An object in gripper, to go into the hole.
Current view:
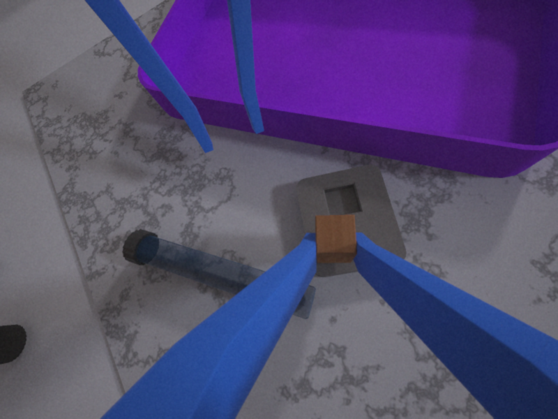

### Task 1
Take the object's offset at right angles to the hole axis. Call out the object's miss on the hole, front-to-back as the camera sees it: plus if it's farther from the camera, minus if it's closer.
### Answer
-27.4 mm
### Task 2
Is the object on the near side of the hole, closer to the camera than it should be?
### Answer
Yes
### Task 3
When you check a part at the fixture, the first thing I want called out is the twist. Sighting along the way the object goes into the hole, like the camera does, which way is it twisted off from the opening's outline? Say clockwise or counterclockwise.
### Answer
clockwise
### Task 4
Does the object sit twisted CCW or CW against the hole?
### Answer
It sits twisted 10° CW.
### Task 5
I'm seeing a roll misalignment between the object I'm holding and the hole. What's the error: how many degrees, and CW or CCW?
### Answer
10° CW
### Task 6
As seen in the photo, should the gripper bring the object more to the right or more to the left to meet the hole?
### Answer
It should bring it more to the right.
